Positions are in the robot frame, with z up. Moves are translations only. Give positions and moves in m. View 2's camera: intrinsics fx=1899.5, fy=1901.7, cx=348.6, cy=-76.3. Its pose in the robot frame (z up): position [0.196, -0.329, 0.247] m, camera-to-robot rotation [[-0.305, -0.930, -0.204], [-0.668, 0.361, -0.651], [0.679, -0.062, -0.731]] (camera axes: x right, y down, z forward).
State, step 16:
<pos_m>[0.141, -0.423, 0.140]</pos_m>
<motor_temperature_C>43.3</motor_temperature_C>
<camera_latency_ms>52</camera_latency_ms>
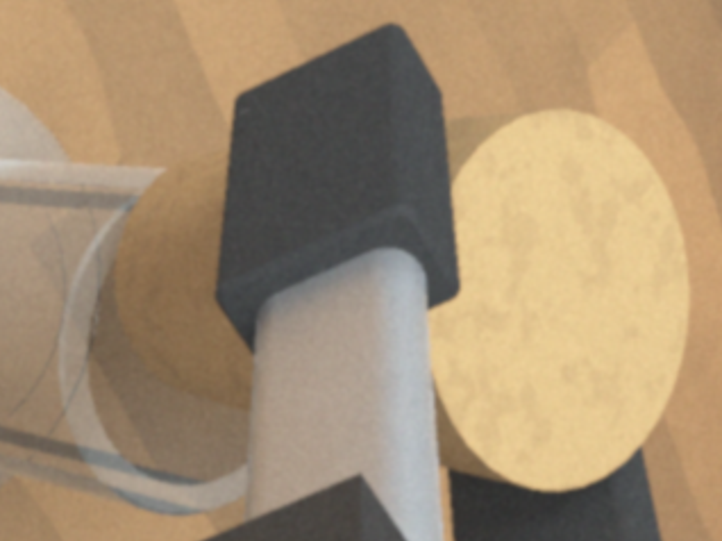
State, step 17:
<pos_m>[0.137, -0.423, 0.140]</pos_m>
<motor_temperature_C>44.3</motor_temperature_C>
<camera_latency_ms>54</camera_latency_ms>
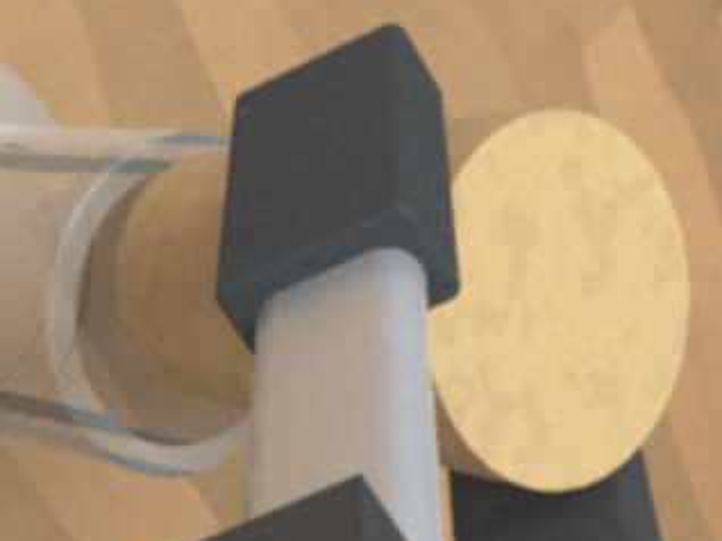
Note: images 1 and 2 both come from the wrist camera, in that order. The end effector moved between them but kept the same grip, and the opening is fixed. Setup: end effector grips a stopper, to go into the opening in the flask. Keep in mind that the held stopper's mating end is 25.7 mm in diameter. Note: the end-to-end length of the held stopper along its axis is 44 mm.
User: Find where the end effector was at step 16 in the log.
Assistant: [0.141, -0.423, 0.140]
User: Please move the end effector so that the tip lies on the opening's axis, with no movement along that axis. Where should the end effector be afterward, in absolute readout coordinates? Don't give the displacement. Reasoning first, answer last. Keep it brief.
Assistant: Now at [0.137, -0.423, 0.140]
Move by [-0.003, 0.001, 0.000]
x: 0.137 - 0.003 = 0.134
y: -0.423 + 0.001 = -0.422
z: 0.140 + 0.000 = 0.140
So: [0.134, -0.422, 0.140]
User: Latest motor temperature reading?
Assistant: 44.3 C
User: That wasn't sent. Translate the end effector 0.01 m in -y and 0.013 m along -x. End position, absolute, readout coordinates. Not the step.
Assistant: [0.124, -0.433, 0.140]
